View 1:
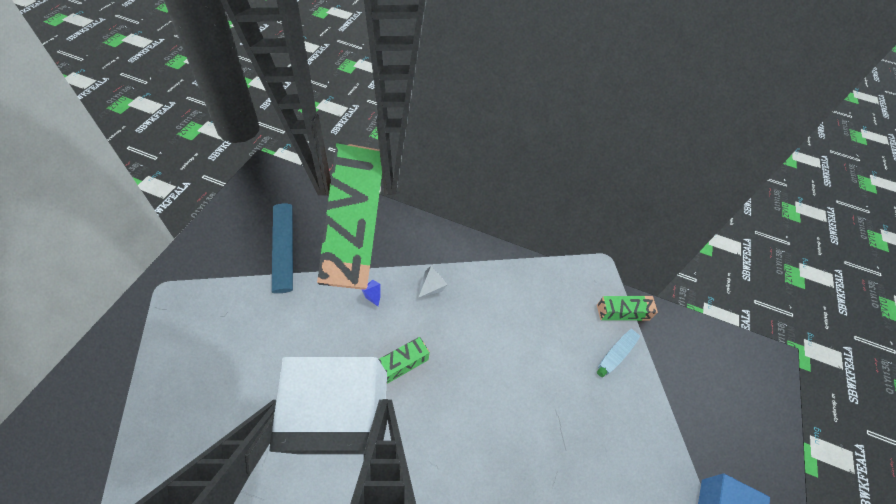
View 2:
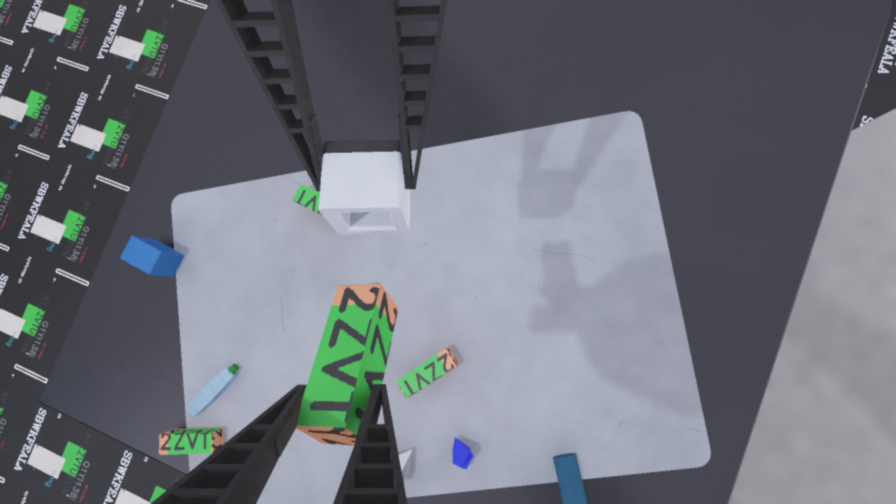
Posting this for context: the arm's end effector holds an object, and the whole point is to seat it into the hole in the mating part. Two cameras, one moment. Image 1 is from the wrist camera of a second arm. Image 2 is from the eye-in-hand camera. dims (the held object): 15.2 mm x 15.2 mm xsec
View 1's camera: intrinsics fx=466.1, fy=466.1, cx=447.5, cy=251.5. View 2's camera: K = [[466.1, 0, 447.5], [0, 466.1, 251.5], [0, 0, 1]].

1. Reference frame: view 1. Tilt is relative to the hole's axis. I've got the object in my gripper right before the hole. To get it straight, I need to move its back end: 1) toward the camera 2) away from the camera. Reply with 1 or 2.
2
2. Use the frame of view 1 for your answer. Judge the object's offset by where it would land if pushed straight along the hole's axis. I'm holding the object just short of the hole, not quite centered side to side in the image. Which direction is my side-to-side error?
Leftward.
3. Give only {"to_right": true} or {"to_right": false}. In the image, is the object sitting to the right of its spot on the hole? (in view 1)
{"to_right": false}
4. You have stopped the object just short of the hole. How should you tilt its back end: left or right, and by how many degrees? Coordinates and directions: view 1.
Left, 2°
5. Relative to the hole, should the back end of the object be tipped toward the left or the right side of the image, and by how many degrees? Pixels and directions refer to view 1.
Toward the left side, 2 degrees
